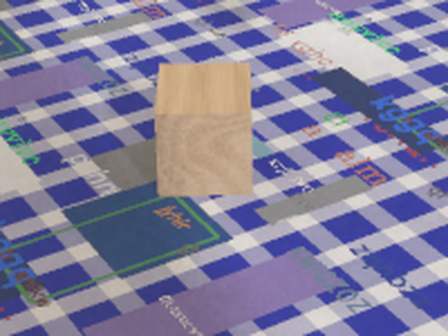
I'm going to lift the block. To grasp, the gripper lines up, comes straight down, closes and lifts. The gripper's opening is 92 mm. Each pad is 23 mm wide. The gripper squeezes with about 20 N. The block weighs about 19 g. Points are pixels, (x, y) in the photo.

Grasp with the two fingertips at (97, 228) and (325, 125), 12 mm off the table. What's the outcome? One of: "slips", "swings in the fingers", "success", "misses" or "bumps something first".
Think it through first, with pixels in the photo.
Way in: clear.
The fingers overlap it by 19 mm from their tips.
They meet a corner or a slope.
That's too steep for friction to hold.
Answer: slips
